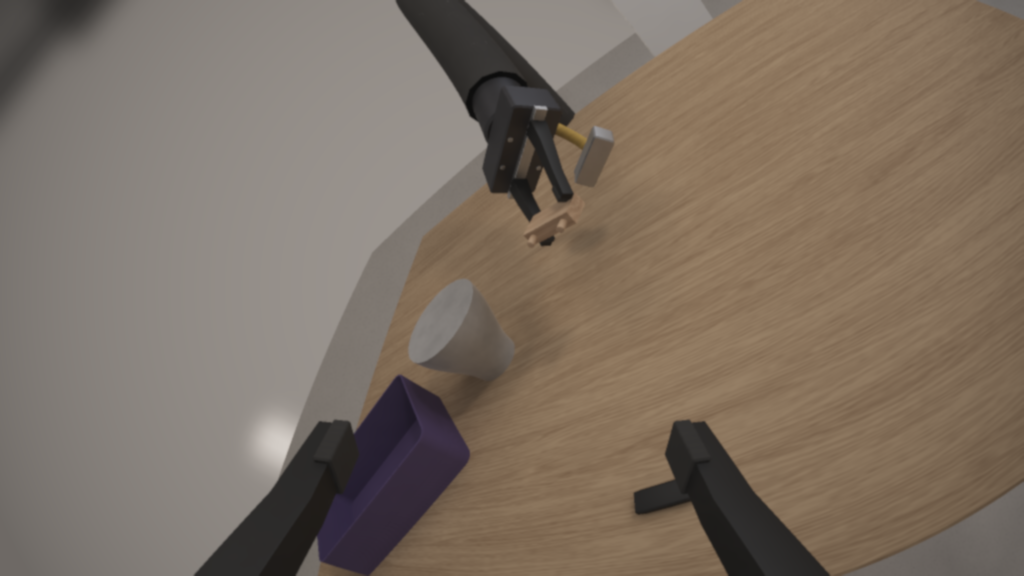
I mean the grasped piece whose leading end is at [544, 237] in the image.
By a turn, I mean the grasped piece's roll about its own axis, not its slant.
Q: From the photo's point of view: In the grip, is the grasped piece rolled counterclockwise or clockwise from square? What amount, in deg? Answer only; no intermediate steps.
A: clockwise, 30.2°

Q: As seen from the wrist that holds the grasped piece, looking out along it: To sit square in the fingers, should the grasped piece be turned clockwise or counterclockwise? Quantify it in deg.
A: clockwise, 30.2°

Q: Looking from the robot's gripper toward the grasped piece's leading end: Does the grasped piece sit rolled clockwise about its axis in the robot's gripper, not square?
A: no
